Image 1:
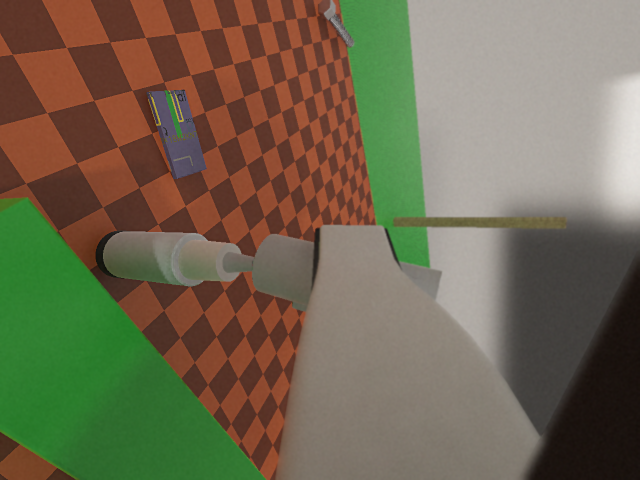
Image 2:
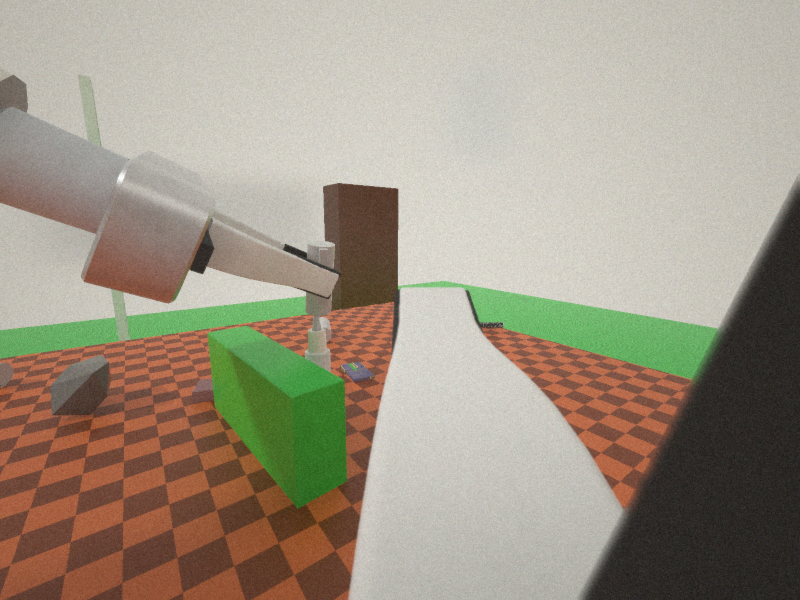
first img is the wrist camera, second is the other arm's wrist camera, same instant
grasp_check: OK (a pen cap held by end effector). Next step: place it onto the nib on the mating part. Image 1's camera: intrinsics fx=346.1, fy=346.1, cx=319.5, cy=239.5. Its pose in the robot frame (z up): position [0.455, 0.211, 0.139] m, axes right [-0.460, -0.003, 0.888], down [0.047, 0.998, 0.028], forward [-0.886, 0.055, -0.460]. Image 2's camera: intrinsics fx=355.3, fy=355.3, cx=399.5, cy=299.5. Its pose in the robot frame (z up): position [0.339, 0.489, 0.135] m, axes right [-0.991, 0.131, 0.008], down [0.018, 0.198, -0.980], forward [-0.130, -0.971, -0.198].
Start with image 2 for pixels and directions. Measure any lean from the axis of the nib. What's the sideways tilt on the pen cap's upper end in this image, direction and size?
Right, 4°

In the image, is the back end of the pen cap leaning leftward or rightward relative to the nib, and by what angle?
Rightward, 4°

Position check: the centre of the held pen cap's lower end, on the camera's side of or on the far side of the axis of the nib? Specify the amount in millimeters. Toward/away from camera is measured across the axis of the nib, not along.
Far side, 0.4 mm

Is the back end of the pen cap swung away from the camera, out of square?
No

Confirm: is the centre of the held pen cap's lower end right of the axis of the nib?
Yes
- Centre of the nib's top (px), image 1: [255, 264]
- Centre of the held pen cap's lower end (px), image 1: [268, 262]
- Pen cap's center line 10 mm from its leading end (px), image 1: [296, 269]
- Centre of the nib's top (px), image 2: [316, 316]
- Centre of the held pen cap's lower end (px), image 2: [318, 311]
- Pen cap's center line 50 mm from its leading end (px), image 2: [321, 245]
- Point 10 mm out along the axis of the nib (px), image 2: [315, 303]
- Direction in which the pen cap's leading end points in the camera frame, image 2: [-0.12, 0.93, 0.35]
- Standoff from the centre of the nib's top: 3.6 mm
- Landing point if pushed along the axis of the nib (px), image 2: [318, 315]
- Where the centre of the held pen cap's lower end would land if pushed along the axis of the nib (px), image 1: [259, 262]

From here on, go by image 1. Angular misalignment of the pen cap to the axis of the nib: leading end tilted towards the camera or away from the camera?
Towards

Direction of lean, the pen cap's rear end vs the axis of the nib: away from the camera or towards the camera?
Away

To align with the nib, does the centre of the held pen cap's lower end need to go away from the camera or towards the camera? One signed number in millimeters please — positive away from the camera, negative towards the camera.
-1.5
